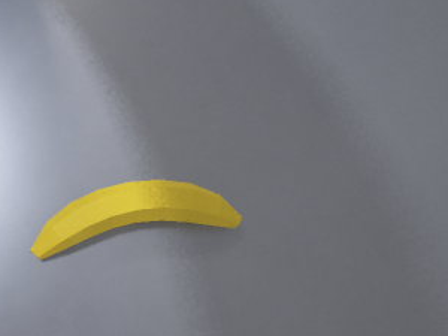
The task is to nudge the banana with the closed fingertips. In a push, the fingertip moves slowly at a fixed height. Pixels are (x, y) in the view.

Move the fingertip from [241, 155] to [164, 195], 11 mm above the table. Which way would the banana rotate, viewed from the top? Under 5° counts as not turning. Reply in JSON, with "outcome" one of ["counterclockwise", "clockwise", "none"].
{"outcome": "clockwise"}
